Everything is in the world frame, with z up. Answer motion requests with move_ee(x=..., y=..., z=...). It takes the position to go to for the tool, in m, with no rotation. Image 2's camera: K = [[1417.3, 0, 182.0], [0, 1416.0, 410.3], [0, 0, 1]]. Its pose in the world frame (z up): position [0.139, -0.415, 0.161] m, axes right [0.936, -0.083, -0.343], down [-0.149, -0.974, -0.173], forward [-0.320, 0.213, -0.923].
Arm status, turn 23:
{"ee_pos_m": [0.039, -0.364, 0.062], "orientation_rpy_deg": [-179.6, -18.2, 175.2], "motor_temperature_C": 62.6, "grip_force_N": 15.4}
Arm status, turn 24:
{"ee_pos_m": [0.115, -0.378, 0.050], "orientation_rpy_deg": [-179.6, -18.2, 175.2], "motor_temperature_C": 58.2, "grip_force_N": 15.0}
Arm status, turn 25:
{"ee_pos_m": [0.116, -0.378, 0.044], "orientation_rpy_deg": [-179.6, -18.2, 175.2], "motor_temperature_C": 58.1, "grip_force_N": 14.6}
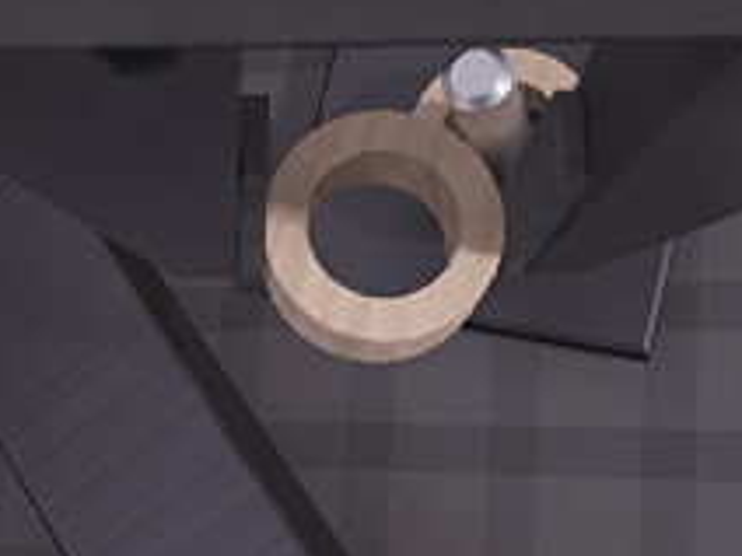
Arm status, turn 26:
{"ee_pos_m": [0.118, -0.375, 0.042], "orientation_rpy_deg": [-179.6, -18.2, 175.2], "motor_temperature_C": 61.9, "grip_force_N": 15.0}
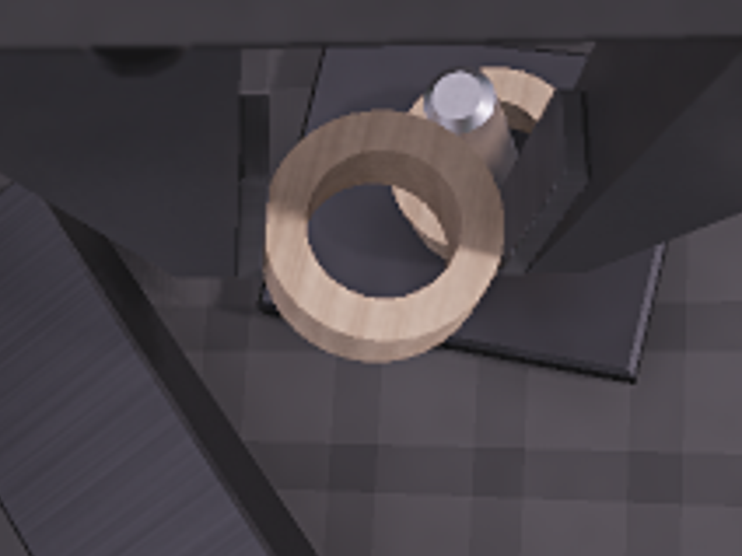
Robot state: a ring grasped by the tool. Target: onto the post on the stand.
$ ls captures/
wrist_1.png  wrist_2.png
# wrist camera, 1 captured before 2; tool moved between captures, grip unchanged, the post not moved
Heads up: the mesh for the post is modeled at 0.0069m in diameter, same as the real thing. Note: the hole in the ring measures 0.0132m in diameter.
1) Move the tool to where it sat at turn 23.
move_ee(x=0.039, y=-0.364, z=0.062)
